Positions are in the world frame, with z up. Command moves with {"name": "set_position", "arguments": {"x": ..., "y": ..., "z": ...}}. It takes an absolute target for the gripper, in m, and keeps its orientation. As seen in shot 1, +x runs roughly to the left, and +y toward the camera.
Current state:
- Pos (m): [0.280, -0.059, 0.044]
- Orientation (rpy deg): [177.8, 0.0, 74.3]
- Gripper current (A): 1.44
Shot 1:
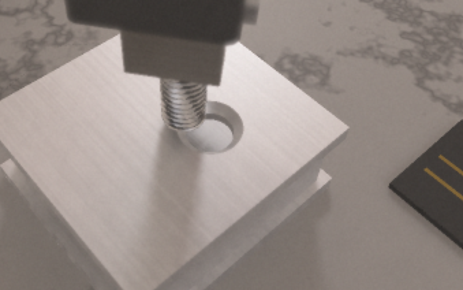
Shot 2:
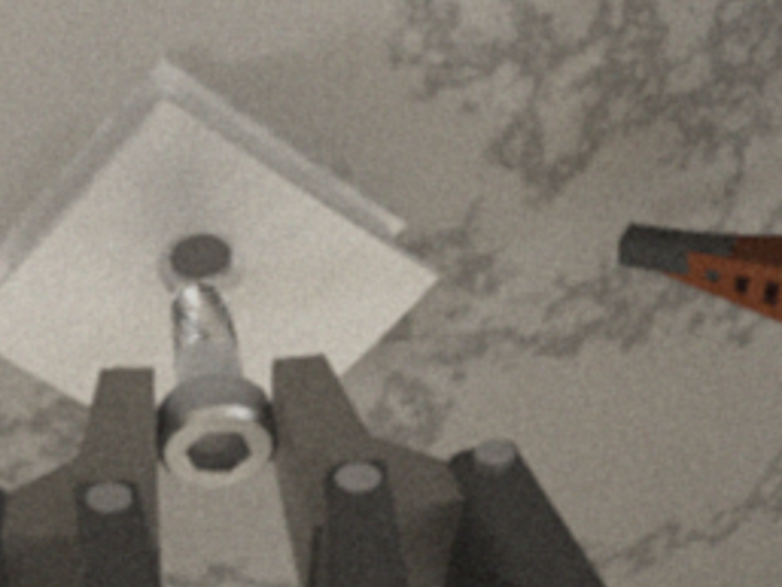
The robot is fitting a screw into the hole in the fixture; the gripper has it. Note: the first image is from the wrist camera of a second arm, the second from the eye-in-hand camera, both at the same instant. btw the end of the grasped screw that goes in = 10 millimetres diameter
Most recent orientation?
[177.8, 0.0, 74.3]
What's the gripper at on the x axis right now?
0.280
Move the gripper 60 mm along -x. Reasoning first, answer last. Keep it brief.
Now at [0.280, -0.059, 0.044]
Move by [-0.060, 0.000, 0.000]
x: 0.280 - 0.060 = 0.220
y: -0.059 + 0.000 = -0.059
z: 0.044 + 0.000 = 0.044
So: {"name": "set_position", "arguments": {"x": 0.220, "y": -0.059, "z": 0.044}}
